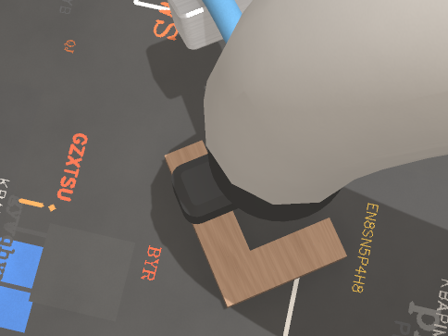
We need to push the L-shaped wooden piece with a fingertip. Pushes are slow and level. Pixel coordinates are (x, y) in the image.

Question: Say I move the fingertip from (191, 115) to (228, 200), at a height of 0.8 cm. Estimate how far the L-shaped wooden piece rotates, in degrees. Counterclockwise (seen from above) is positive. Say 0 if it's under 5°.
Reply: 0
